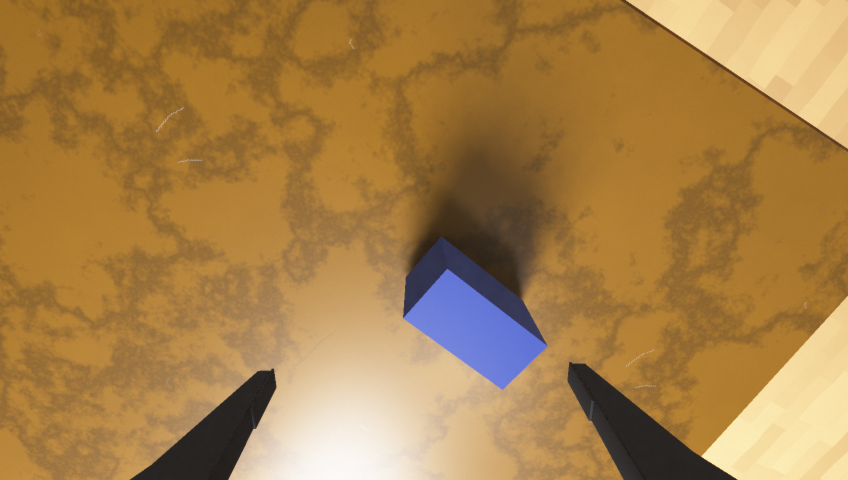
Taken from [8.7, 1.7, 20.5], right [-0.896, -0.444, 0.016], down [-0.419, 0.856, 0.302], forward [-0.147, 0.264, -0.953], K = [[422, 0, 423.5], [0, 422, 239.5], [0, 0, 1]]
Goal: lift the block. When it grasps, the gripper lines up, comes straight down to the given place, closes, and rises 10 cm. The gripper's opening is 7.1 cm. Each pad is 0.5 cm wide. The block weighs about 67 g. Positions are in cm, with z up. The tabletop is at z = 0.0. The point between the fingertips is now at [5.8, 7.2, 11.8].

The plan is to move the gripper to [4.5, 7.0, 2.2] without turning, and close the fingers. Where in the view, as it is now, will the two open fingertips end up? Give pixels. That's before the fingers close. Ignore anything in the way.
[370, 258] and [523, 255]

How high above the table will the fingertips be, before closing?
2.2 cm

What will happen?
It slips out as the fingers close.
